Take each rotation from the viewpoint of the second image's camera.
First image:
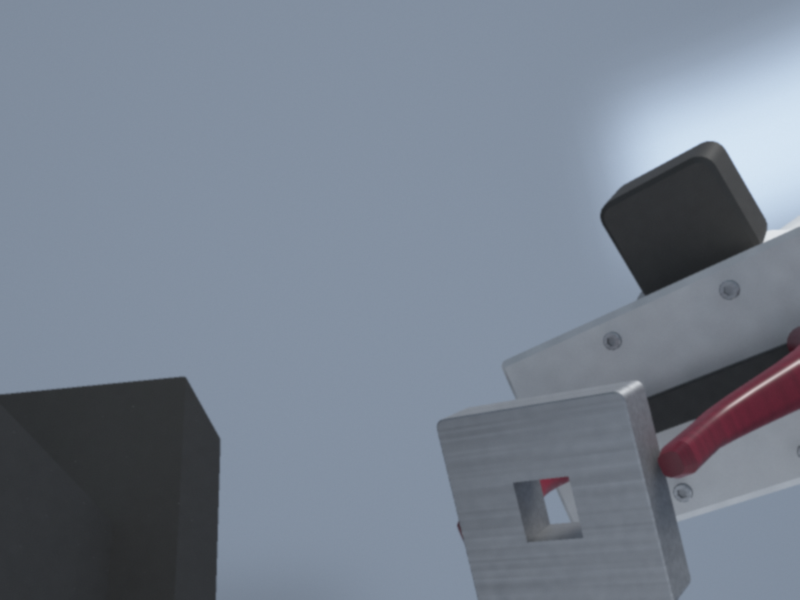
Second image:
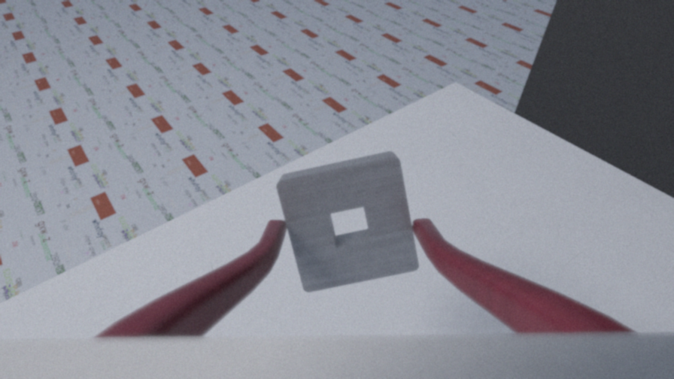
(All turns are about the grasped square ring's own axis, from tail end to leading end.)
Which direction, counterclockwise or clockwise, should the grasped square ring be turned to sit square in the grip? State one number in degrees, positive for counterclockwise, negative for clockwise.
-12
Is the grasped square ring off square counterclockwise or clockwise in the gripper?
Counterclockwise
